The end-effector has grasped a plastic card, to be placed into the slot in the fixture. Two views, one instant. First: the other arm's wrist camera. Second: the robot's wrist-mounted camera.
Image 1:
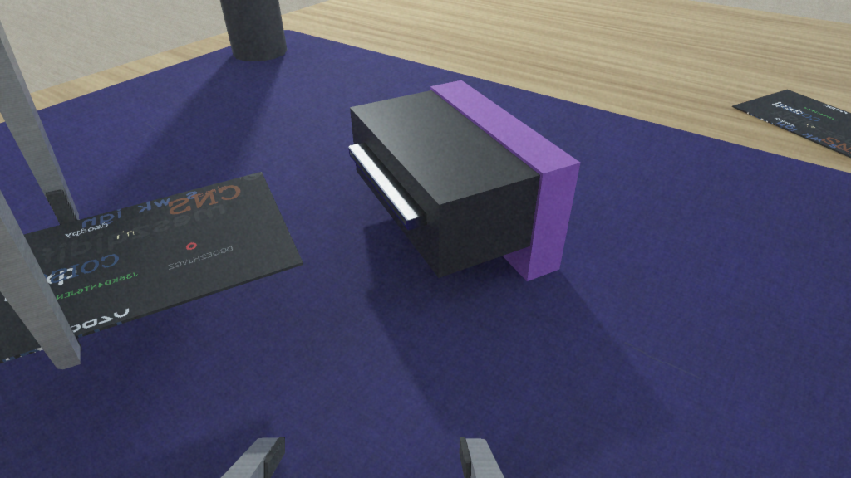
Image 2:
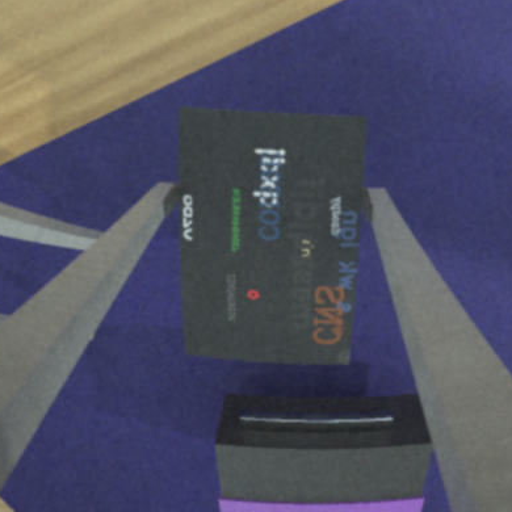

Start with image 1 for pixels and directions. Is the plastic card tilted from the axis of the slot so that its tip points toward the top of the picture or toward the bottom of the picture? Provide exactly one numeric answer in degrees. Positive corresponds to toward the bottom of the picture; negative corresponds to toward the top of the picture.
-1
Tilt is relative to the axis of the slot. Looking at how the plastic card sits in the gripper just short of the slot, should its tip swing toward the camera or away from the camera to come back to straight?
Its tip should swing 2° away from the camera.
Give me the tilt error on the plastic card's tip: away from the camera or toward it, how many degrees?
Toward the camera, 2°
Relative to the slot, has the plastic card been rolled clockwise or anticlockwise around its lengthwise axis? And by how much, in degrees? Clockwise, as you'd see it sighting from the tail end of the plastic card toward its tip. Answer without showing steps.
0 deg
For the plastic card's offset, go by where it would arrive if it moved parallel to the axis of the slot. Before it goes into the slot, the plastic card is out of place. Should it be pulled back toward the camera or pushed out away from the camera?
Pushed out
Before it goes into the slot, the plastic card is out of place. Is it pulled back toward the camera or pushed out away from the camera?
Pulled back
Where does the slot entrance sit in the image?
[375, 184]
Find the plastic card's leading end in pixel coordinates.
[280, 212]
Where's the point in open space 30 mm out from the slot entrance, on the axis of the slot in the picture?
[296, 205]
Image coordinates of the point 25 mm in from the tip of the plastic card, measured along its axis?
[198, 236]
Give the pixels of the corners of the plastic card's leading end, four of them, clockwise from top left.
[262, 173], [301, 259], [302, 261], [263, 175]
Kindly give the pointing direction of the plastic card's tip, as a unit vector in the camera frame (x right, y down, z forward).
[0.90, -0.30, 0.31]
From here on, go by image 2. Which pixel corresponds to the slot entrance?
[316, 417]
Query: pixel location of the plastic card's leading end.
[266, 361]
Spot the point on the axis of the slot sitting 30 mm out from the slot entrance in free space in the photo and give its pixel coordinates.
[318, 362]
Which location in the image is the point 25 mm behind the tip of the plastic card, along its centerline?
[267, 301]
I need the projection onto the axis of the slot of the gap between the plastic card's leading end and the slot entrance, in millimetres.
39
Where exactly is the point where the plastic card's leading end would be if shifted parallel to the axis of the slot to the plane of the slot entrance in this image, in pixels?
[268, 434]
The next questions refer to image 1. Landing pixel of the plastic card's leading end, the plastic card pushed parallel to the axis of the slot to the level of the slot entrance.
[392, 182]
